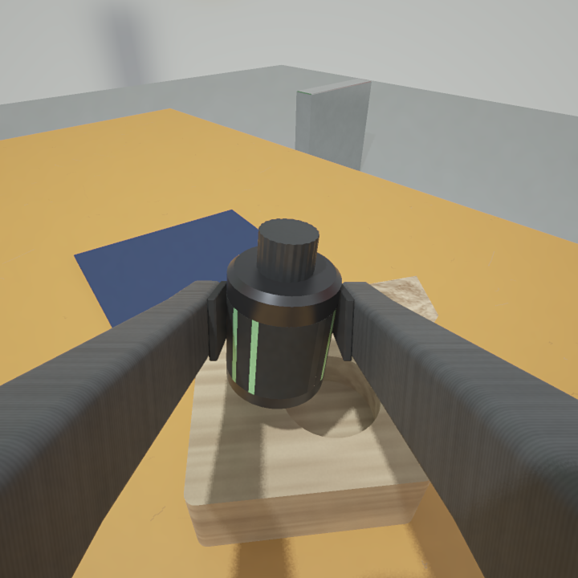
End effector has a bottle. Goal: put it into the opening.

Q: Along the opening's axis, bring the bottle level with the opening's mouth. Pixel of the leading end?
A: [275, 400]
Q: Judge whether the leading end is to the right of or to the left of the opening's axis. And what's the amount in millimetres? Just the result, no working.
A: left, 21.7 mm
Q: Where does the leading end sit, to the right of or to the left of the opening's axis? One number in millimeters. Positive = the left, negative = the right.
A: 21.7
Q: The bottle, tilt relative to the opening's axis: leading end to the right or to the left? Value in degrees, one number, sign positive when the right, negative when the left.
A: -4
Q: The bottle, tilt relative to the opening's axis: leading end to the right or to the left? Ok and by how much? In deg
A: left, 4°
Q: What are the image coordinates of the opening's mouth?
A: [330, 393]
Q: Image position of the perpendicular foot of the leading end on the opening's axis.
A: [334, 367]
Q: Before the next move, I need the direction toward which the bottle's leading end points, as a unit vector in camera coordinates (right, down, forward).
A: [-0.09, 0.83, 0.55]
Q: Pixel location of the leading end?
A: [274, 374]
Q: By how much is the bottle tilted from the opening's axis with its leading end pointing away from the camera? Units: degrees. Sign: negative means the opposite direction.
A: -5
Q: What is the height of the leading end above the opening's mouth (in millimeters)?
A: 15.4 mm
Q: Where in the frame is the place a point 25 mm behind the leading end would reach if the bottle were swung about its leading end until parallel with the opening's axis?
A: [274, 323]
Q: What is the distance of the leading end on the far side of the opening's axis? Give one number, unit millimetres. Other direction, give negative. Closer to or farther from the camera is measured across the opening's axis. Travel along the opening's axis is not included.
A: -5.4
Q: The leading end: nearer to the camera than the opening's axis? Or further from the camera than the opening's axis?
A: nearer
